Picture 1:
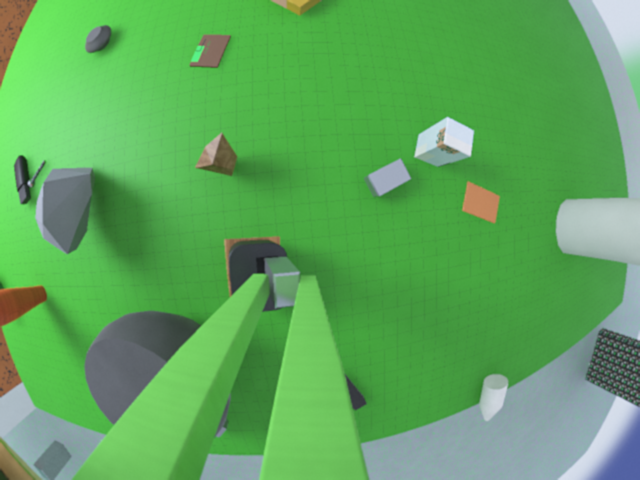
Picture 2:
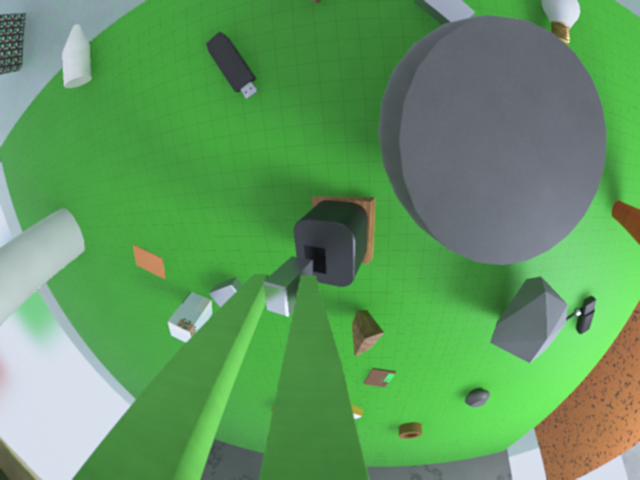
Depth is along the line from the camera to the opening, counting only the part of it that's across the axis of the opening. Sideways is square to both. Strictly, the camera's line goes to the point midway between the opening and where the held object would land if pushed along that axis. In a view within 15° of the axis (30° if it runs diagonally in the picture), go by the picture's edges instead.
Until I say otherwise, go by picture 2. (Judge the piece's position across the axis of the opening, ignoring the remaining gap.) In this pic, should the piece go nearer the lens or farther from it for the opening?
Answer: Nearer
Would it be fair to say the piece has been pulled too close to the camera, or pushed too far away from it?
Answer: pushed
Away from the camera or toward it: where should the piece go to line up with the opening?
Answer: Toward it
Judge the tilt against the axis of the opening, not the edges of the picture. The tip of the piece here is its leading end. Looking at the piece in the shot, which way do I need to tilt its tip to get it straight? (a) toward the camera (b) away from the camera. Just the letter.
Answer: a
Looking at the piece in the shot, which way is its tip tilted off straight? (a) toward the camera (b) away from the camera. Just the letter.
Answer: b
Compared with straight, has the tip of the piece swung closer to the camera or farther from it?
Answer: farther
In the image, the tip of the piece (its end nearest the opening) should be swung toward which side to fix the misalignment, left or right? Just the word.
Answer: left
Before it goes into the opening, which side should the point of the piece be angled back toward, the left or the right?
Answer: It should be angled back toward the left.
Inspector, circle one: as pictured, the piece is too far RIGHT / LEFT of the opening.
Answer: Left
